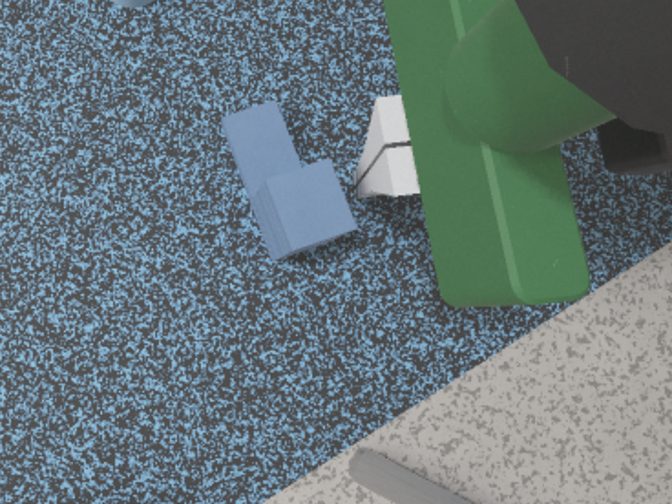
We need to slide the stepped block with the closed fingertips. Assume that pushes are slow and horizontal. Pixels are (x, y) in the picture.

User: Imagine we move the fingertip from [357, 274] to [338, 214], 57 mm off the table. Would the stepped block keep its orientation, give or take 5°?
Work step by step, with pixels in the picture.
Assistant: In the picture, it goes mostly up.
The center of mass is at [291, 201]. Projected to the push's height, it's at [302, 191].
The push's line passes right of the center of mass.
Pushing up, right of the center of mass, turns it counterclockwise.
Answer: No.
